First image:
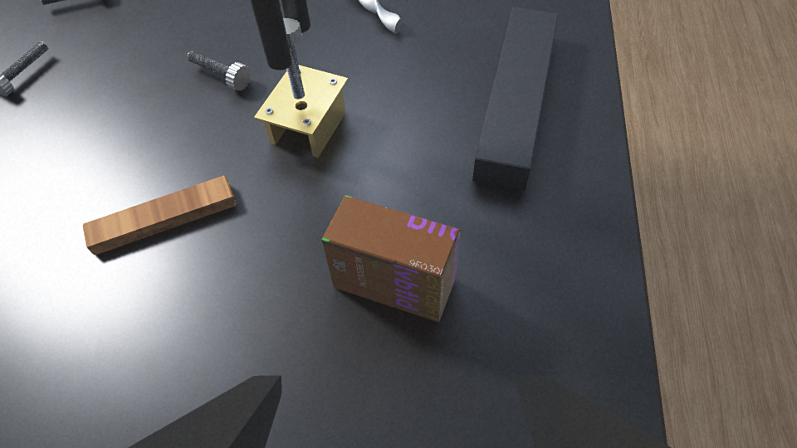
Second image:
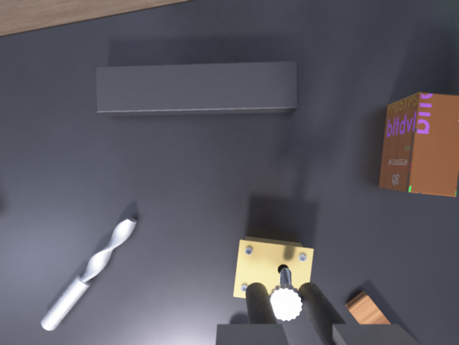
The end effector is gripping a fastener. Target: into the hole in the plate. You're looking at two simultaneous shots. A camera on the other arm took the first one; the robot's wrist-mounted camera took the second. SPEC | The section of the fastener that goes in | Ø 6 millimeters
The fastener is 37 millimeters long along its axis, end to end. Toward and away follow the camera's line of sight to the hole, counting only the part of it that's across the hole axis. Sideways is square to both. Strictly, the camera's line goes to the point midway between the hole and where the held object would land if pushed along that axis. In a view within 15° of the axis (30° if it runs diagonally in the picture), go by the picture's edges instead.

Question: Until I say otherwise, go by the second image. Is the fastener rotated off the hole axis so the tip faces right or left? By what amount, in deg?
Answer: Right, 8°
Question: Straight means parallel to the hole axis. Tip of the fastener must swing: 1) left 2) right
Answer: 1
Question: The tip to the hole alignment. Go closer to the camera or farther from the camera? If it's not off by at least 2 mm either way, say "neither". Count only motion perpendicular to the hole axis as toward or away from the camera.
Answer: neither
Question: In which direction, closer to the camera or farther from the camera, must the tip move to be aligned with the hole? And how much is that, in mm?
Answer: Farther, 0.1 mm
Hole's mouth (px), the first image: (301, 105)
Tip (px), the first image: (299, 96)
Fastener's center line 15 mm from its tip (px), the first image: (293, 69)
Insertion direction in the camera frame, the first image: [0.03, 0.55, 0.84]
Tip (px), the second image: (285, 273)
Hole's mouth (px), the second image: (283, 269)
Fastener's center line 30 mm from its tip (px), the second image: (285, 297)
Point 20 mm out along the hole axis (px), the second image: (287, 281)
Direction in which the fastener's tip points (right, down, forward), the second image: [0.16, -0.09, 0.98]
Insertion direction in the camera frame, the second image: [0.04, -0.02, 1.00]
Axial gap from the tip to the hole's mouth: 7.1 mm
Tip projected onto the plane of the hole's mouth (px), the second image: (284, 269)
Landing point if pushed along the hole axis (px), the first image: (301, 106)
